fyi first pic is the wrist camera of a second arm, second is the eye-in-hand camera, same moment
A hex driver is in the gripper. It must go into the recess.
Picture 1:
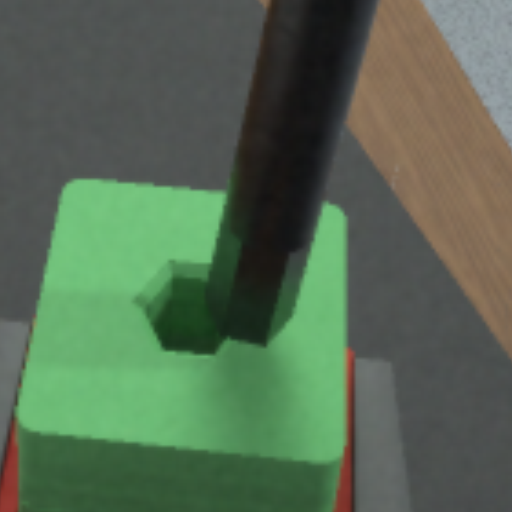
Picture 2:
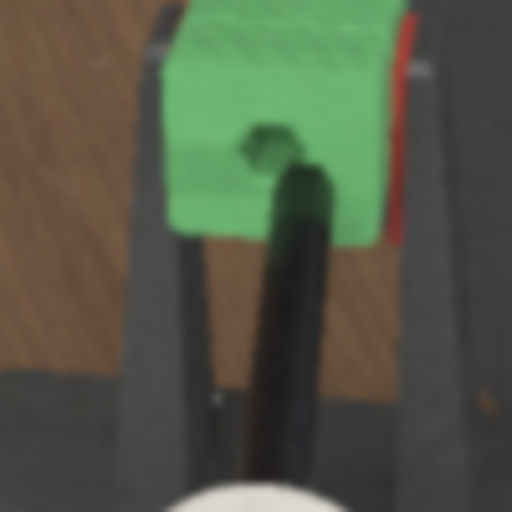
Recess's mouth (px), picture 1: [192, 308]
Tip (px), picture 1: [247, 310]
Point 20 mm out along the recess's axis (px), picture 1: [207, 104]
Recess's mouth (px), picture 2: [271, 155]
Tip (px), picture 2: [305, 183]
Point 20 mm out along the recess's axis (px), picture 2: [235, 271]
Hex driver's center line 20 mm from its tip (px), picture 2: [292, 304]
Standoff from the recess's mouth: 2.3 mm
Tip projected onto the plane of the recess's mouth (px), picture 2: [308, 170]
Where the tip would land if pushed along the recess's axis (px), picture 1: [244, 332]

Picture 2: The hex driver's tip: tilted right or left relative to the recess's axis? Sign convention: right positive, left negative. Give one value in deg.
-5

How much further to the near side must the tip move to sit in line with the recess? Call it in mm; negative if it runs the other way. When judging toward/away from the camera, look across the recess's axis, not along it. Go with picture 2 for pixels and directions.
0.5

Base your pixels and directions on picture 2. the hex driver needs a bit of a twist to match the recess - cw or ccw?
ccw

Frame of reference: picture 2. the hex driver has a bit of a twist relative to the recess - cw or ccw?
cw
